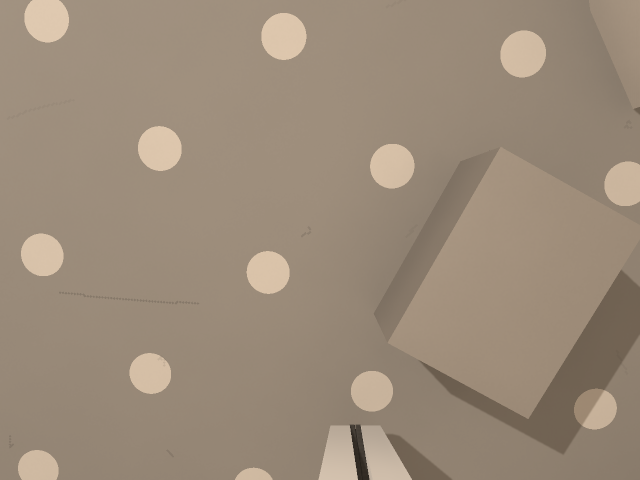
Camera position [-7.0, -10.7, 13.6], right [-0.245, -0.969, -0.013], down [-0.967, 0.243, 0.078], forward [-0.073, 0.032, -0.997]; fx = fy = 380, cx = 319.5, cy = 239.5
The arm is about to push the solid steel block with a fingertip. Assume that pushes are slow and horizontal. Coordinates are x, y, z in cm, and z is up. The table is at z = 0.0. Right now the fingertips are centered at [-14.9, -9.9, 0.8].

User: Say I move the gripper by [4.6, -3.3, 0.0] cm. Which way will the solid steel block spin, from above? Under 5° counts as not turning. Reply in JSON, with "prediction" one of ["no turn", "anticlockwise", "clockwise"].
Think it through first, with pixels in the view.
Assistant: The push goes from [354, 432] to [417, 284].
In the view, it goes mostly up.
The center of mass is at [490, 277]. Projected to the push's height, it's at [481, 273].
The push's line passes left of the center of mass.
Pushing up, left of the center of mass, turns it clockwise.
Answer: {"prediction": "clockwise"}
